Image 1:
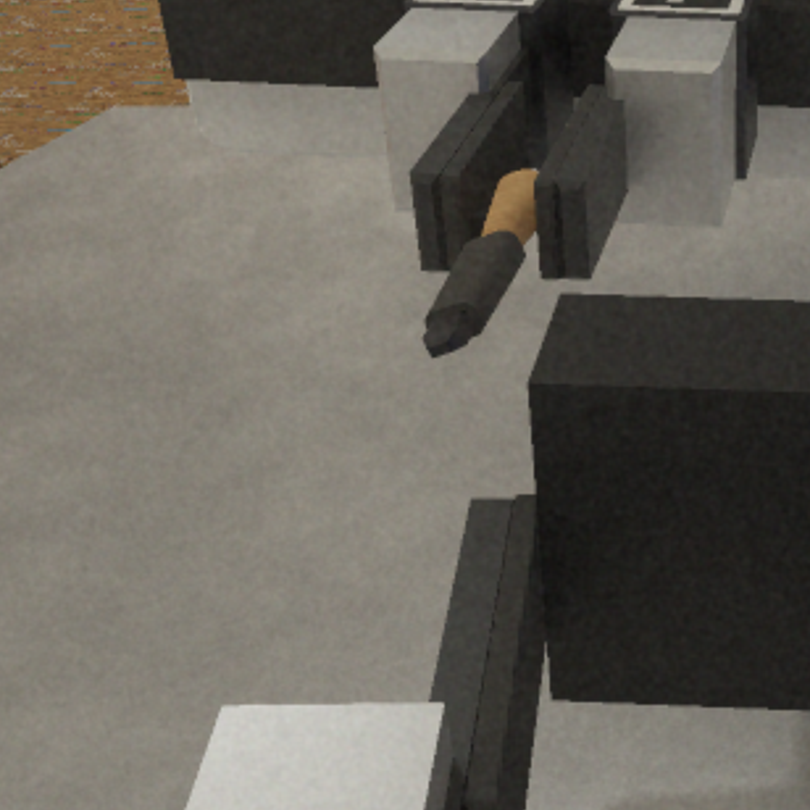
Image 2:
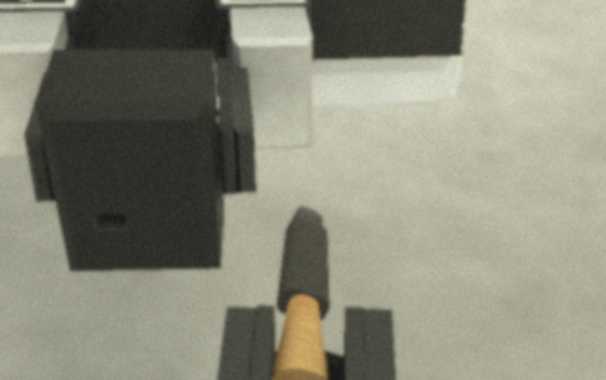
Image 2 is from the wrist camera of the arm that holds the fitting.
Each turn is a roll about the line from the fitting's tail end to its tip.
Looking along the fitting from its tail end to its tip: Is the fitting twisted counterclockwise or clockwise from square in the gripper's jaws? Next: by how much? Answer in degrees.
Clockwise, 23°

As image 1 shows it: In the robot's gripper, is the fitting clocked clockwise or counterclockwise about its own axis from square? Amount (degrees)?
Counterclockwise, 23°

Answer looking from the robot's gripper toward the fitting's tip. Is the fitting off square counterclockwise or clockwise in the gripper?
Clockwise

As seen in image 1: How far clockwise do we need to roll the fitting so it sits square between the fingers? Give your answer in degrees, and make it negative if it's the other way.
23
